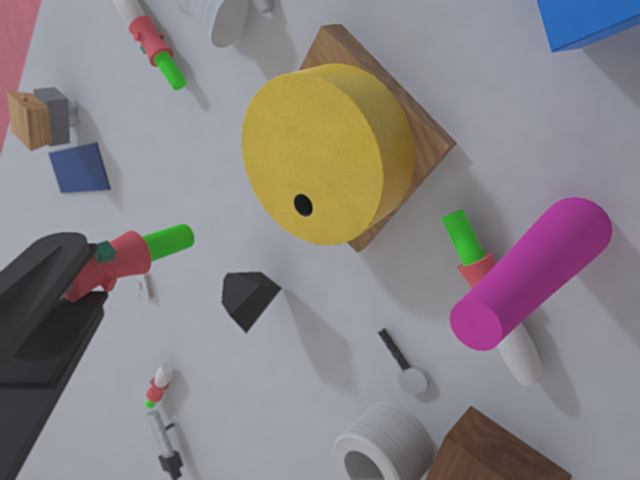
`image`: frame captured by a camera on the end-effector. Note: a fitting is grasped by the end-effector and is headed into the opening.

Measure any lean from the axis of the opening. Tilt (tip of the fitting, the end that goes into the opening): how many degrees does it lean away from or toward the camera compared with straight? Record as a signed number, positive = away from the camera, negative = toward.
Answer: 4°
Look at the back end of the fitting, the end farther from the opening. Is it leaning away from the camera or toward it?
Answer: Toward it
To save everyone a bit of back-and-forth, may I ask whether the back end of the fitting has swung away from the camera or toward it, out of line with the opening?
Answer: Toward
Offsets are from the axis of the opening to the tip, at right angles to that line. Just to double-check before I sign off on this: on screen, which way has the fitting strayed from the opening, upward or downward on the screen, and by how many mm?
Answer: Upward, 10 mm
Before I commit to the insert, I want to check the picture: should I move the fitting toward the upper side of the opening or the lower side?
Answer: Move it toward the lower side in the picture.
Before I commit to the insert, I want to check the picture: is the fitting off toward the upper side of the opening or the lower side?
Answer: It's off toward the upper side in the picture.
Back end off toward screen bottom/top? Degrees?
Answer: Toward screen top, 6°
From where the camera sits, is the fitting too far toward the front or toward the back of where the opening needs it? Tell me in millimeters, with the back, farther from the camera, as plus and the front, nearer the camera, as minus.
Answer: +6 mm
